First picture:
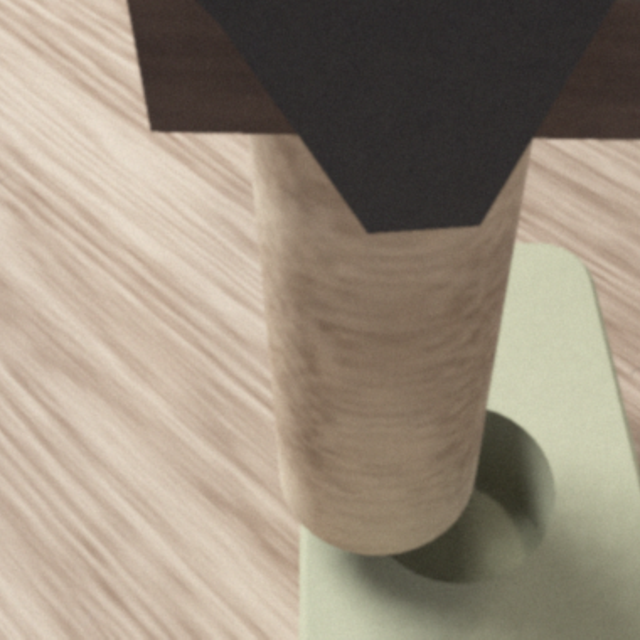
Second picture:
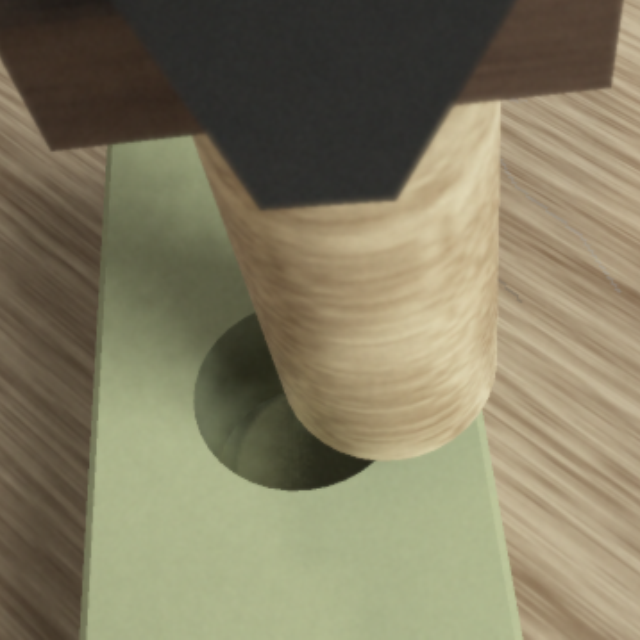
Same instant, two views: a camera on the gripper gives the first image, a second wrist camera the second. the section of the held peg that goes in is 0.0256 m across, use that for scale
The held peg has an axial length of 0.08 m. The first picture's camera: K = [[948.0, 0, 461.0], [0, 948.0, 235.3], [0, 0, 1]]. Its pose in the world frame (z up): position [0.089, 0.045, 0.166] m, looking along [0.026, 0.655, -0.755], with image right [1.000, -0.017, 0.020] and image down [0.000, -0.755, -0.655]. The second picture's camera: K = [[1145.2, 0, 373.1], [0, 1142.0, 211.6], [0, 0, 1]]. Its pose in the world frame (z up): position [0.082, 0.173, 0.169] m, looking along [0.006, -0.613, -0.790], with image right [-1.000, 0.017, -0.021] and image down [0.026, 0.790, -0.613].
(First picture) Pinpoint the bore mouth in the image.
(459, 488)
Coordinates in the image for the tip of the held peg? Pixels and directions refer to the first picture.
(378, 464)
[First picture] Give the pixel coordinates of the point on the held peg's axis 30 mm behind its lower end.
(384, 314)
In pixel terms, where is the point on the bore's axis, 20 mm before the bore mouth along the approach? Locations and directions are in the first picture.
(462, 414)
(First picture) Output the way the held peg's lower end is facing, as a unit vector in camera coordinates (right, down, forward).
[-0.08, 0.72, 0.69]
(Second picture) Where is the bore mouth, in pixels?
(300, 390)
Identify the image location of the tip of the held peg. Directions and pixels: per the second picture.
(388, 357)
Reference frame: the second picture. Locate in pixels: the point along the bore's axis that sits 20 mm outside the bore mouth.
(288, 301)
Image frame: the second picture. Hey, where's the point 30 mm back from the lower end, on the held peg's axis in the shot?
(365, 222)
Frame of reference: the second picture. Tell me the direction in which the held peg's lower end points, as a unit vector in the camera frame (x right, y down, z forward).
[0.08, 0.54, 0.84]
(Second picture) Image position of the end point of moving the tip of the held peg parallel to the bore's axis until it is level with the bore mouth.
(388, 387)
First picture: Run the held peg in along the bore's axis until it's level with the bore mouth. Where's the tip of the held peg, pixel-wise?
(381, 489)
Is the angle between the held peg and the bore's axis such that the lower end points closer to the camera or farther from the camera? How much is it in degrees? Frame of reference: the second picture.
farther, 5°
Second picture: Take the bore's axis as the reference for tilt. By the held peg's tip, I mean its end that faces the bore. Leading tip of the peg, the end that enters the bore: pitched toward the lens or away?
Away
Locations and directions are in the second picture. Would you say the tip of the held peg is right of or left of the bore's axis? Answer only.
right
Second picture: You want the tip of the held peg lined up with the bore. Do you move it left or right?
left
